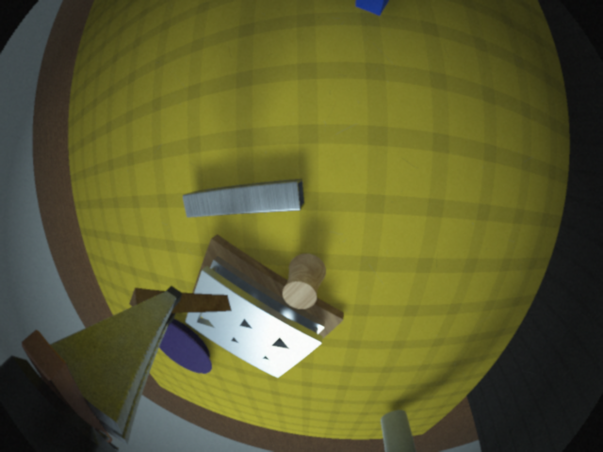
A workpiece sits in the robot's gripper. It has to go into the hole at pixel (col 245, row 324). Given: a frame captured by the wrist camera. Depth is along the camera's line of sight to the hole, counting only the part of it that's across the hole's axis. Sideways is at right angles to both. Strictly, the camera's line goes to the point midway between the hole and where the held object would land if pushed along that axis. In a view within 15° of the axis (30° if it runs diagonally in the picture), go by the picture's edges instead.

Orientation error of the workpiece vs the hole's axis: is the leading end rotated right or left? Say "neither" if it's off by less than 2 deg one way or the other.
right

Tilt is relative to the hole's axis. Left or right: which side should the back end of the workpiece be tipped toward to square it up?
Right

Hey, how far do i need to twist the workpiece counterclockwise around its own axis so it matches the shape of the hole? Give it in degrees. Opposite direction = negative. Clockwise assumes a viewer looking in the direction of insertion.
-2.8

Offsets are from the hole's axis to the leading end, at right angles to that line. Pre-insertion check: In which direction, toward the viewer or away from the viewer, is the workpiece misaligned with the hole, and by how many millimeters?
Toward the viewer, 26 mm

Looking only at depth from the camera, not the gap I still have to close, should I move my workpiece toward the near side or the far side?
Toward the far side.

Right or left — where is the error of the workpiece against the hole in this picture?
Left

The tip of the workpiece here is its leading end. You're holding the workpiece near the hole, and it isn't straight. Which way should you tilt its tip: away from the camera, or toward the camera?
toward

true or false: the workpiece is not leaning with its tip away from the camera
false

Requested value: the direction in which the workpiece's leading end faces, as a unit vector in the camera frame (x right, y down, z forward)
[0.42, 0.26, 0.87]

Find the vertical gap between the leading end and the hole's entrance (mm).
14

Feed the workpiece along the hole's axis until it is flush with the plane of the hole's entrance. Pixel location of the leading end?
(234,293)

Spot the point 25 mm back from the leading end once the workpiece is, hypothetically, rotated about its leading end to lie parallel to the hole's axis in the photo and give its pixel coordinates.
(209,326)
